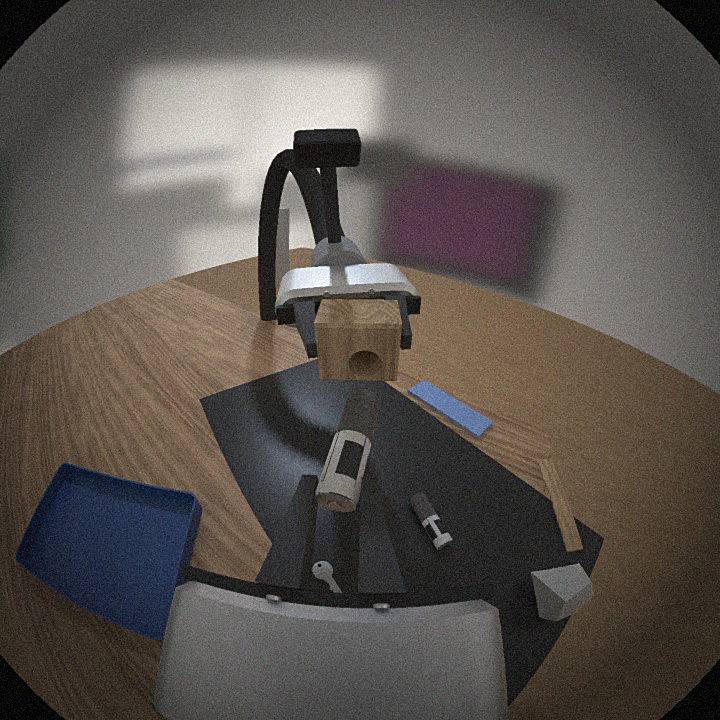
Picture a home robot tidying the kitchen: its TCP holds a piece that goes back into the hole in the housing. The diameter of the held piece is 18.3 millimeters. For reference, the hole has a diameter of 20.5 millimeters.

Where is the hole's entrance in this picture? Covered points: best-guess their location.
(365, 364)
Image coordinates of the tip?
(364, 398)
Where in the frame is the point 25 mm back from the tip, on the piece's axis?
(355, 432)
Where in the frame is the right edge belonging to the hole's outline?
(381, 364)
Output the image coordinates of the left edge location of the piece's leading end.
(348, 396)
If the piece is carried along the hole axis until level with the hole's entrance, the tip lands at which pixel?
(365, 370)
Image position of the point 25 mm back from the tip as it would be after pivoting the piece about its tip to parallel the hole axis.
(363, 433)
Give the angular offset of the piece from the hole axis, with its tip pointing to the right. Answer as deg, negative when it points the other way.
10
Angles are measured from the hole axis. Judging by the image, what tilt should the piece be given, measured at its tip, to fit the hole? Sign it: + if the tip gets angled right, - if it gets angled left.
-10°
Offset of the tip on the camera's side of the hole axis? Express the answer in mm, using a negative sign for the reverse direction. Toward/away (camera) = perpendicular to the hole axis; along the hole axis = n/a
-5.0
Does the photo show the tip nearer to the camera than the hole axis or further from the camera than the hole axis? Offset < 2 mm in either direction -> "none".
Further
